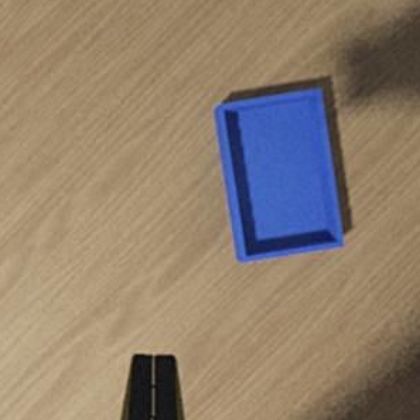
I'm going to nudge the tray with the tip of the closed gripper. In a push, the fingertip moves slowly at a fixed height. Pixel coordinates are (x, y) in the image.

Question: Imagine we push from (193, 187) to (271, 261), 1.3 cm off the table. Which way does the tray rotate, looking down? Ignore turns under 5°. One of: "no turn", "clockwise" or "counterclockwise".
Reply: counterclockwise
